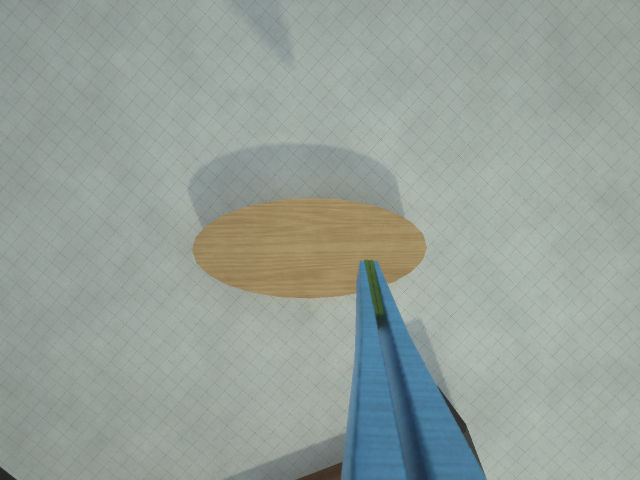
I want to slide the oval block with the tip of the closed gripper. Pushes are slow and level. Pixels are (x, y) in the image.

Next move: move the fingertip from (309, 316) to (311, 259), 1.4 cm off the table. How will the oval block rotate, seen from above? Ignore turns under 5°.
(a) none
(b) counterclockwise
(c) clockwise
a
